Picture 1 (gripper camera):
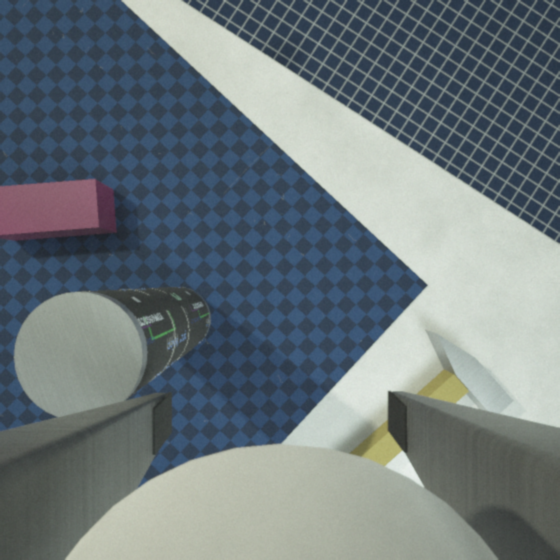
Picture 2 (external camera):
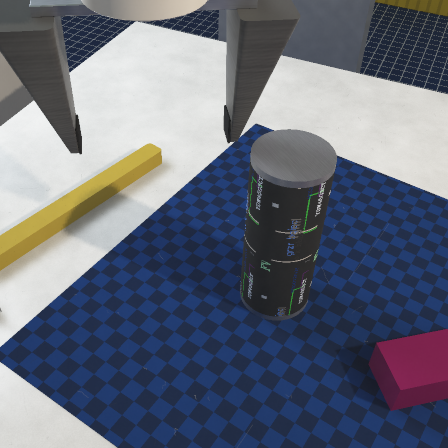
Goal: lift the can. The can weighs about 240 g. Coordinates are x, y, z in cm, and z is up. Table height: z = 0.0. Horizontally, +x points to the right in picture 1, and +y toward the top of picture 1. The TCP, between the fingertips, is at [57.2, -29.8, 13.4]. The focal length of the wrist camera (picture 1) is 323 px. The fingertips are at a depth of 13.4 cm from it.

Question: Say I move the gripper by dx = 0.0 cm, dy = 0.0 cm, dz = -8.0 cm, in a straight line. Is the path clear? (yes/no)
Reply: no

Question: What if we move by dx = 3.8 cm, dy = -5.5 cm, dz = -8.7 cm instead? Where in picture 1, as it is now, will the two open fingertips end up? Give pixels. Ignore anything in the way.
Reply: [270, 442] and [400, 441]

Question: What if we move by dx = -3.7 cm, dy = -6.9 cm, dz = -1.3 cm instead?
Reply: [99, 553] and [296, 552]

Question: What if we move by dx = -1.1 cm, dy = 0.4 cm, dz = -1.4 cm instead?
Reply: [158, 390] and [352, 388]

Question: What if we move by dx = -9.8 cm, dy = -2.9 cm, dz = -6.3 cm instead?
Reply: [45, 417] and [191, 416]

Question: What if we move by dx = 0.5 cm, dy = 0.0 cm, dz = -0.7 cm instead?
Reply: [189, 405] and [393, 403]

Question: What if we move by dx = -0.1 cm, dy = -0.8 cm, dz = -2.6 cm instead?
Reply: [187, 406] and [368, 405]

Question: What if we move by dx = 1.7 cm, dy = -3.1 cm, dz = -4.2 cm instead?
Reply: [229, 437] and [392, 435]
